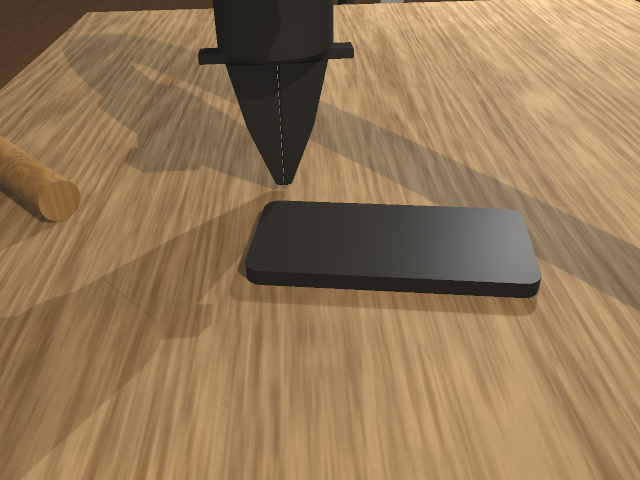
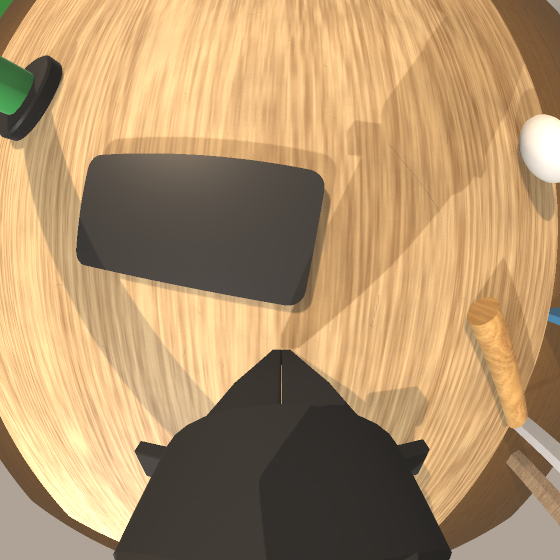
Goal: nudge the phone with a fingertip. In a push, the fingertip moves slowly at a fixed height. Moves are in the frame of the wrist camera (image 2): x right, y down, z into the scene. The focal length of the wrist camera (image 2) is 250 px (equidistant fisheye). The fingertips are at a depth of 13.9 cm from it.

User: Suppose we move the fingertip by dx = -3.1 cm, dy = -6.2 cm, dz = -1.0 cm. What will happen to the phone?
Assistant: It slides, and turns counterclockwise by about 15° (seen from above).
